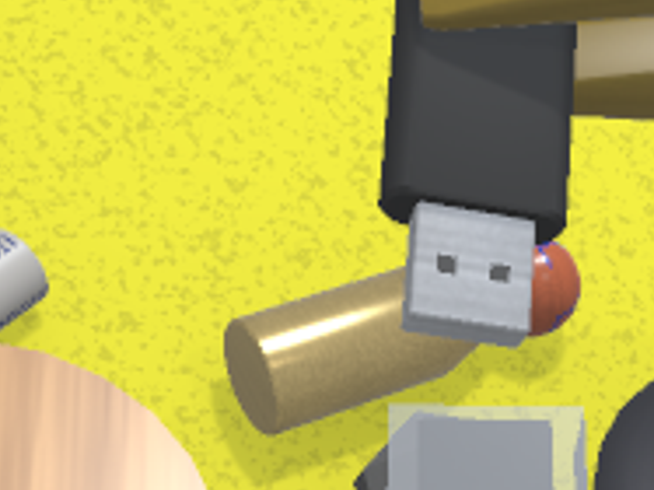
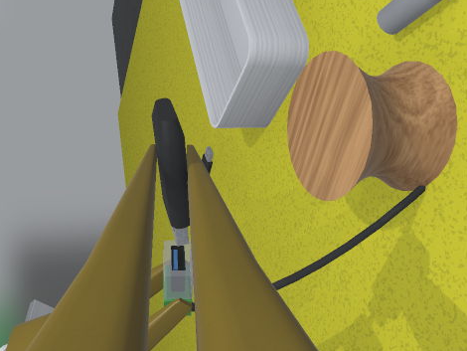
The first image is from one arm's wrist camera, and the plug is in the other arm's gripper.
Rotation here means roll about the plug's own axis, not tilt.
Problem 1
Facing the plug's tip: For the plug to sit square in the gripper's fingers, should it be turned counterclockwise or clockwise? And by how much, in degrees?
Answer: Counterclockwise, 13°
